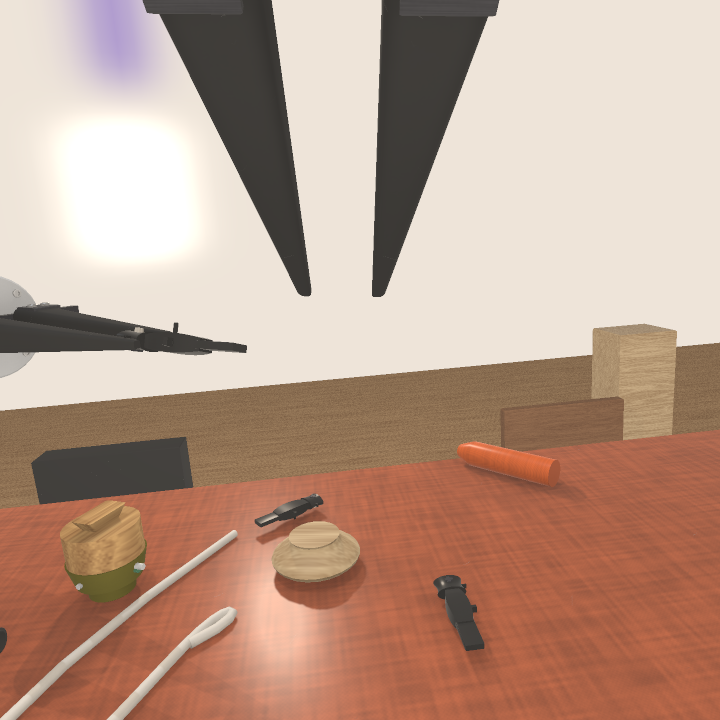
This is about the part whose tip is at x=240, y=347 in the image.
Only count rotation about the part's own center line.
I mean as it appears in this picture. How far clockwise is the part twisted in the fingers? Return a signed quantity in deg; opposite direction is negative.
17
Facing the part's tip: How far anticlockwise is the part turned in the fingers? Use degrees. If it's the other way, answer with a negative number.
-17
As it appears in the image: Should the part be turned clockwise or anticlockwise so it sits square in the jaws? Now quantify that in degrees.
Anticlockwise, 17 degrees
